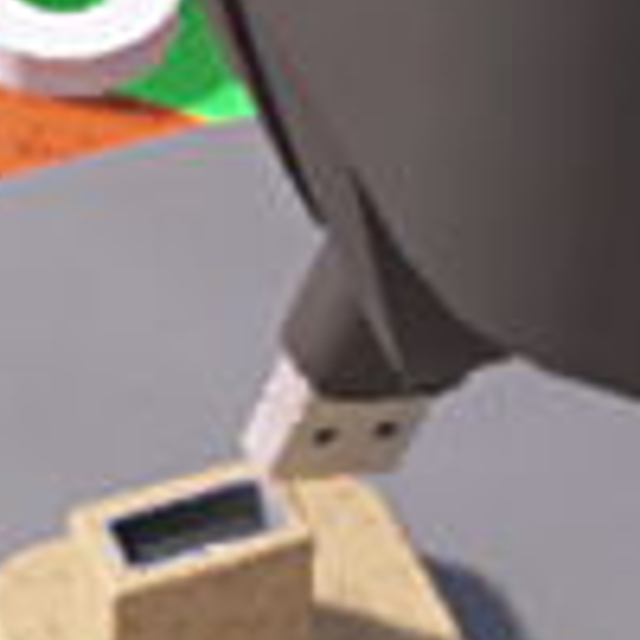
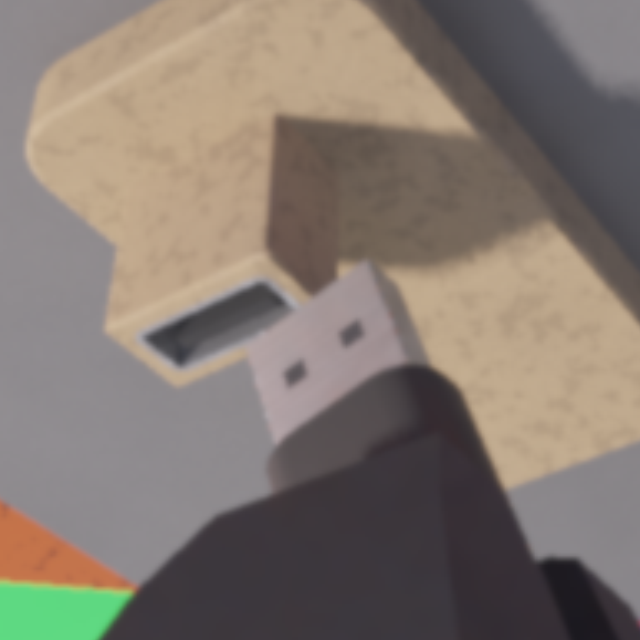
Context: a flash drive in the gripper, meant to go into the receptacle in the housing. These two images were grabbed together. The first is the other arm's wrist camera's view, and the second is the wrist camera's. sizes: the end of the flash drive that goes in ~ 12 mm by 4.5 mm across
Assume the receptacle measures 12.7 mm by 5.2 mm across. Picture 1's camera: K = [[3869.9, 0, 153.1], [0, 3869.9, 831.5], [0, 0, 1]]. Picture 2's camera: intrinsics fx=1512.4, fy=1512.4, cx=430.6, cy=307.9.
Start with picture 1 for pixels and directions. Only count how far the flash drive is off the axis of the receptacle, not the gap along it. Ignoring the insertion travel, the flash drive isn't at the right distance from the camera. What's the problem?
It's too far from the camera.
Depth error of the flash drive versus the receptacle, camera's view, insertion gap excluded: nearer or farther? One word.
farther
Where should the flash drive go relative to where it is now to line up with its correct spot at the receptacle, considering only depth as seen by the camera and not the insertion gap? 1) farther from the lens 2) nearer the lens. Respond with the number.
2
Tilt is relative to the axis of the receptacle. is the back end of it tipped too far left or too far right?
right
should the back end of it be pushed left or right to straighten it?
left
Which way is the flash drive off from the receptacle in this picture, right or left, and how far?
Right, 9.3 mm
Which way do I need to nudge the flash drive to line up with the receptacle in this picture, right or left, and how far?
Left, 9.3 mm
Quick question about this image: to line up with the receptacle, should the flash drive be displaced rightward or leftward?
It should be displaced leftward.
